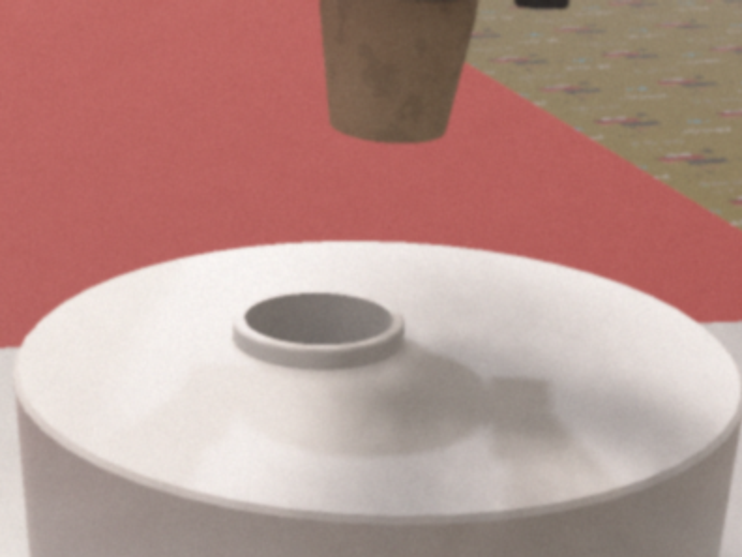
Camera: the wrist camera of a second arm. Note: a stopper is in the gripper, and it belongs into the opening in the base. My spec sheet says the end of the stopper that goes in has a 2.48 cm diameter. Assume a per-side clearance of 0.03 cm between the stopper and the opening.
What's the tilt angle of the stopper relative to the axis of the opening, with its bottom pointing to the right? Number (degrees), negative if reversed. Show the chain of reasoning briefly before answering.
Bottom at (387, 125)
10 mm back along its center line: (393, 62)
If it were straight, that would be at (390, 61)
The difference has a component of 3.0 px to the right
At about 6.23 px/mm, that's 3.0 / 6.23 = 0.5 mm
Its upper end leans asin(0.5 / 10) = 3° that way, so its bottom points to the left
Answer: -3

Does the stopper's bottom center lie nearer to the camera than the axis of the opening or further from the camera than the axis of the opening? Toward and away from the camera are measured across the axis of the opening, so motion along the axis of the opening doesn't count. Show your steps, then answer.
Bottom at (387, 125), opening at (318, 318)
Gap along the axis ≈ 29.6 mm
Pushed straight in, it lands at (381, 301)
Its miss has a component of 18.4 px further from the camera
Scale that way ≈ 2.04 px/mm
Offset = 18.4 / 2.04 = 9.0 mm
Answer: Further

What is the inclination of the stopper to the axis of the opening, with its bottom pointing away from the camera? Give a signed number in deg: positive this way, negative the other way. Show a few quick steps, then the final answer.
Bottom at (387, 125)
10 mm back along its center line: (393, 62)
If it were straight, that would be at (390, 61)
The difference has a component of 0.5 px nearer to the camera
At about 1.41 px/mm, that's 0.5 / 1.41 = 0.4 mm
Its upper end leans asin(0.4 / 10) = 2° that way, so its bottom points further from the camera
Answer: 2
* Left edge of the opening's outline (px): (244, 315)
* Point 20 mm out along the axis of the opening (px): (320, 199)
